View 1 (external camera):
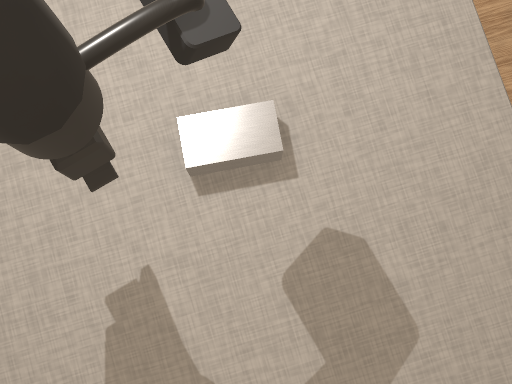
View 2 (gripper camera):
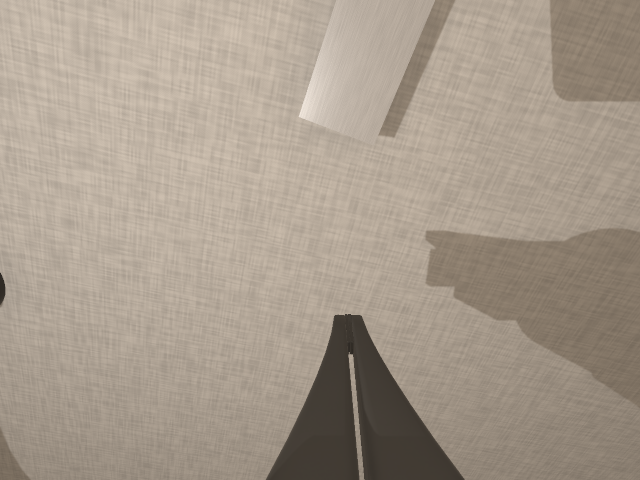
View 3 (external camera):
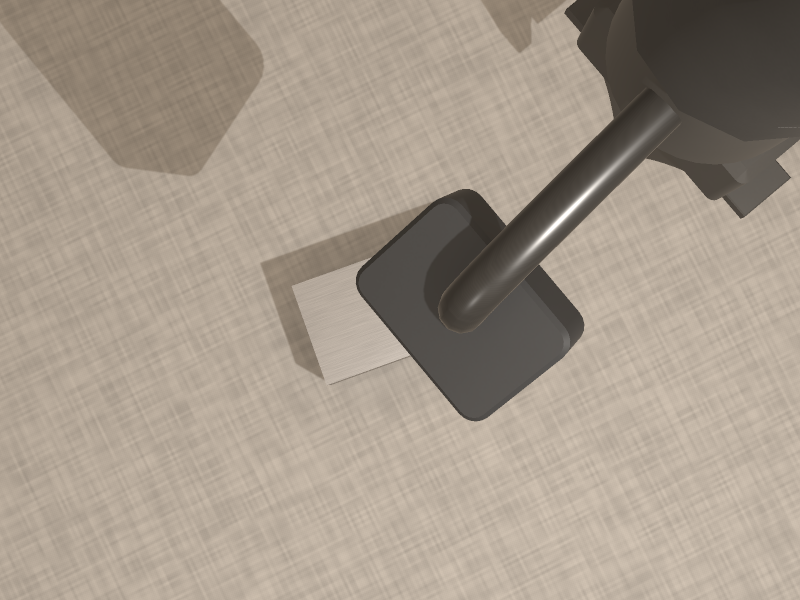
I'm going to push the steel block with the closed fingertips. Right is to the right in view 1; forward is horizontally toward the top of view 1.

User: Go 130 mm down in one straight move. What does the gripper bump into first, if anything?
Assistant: Nothing
